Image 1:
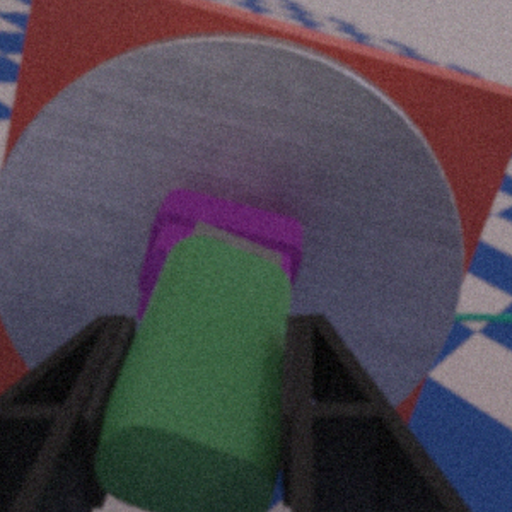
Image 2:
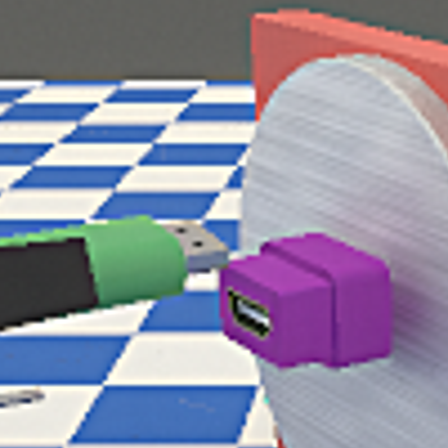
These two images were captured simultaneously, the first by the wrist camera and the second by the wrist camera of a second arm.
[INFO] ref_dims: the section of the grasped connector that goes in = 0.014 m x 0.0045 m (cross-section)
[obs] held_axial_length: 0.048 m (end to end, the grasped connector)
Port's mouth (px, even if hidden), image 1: (212, 300)
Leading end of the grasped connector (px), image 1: (234, 249)
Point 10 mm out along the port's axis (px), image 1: (204, 334)
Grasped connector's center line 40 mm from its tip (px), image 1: (196, 426)
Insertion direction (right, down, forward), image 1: [-0.01, -0.29, 0.96]
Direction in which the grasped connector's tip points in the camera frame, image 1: [-0.01, -0.29, 0.96]
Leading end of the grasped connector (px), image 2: (212, 245)
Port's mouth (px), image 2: (249, 314)
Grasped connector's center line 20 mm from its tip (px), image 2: (103, 265)
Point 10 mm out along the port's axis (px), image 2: (198, 325)
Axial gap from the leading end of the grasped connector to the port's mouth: 6 mm
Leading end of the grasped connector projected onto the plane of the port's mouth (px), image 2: (246, 239)
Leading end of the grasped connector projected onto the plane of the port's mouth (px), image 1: (238, 231)
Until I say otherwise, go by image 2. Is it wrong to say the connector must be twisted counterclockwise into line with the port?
No
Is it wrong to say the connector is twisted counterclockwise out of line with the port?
Yes
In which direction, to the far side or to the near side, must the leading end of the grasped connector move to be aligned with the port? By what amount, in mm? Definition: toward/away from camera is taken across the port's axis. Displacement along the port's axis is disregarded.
Far side, 5 mm
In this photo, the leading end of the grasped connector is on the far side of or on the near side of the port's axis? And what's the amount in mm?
Near side, 5 mm
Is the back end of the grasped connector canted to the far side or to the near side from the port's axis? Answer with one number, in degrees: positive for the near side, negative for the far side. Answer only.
0
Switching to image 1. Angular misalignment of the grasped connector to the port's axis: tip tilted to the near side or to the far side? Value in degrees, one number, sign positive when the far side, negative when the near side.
0
